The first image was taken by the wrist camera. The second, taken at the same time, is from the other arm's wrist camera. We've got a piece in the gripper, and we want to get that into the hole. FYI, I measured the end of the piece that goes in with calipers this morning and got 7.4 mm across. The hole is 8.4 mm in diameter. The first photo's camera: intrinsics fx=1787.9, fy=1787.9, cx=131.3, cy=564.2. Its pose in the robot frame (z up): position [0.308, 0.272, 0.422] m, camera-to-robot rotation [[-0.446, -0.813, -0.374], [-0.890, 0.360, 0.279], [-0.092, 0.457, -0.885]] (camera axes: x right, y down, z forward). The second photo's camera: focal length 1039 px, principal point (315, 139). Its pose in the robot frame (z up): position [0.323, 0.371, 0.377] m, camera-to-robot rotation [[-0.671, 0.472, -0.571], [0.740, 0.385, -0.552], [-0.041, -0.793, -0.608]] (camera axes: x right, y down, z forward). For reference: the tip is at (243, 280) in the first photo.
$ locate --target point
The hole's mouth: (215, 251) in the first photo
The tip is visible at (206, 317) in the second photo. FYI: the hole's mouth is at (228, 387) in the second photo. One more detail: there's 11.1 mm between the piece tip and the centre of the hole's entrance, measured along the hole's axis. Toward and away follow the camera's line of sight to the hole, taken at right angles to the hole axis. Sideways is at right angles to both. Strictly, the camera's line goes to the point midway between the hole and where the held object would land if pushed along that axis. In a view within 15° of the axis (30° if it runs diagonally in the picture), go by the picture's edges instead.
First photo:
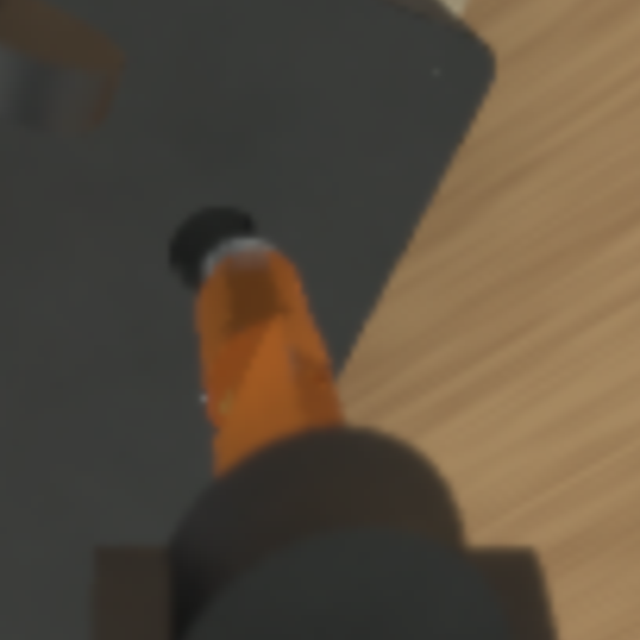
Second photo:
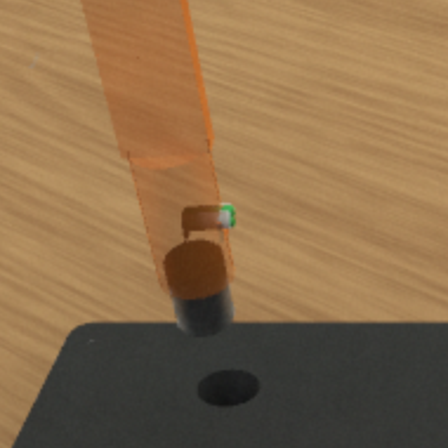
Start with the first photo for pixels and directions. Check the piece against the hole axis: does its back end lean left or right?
Left
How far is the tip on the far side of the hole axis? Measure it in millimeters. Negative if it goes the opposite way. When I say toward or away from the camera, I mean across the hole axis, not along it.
-2
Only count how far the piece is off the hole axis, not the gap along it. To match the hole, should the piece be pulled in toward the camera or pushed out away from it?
Pushed out
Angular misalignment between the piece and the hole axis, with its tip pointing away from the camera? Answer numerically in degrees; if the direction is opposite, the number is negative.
12
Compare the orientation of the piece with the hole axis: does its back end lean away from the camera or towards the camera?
Towards
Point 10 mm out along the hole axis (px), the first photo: (240, 299)
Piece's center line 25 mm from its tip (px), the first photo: (264, 380)
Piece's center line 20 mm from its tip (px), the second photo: (177, 191)
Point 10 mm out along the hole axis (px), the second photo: (223, 321)
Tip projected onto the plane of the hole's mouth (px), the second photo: (212, 391)
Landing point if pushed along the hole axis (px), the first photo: (215, 227)
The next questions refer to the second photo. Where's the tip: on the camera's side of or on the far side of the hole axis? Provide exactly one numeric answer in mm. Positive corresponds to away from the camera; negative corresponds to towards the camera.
-1
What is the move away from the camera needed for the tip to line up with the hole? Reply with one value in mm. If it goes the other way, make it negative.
1
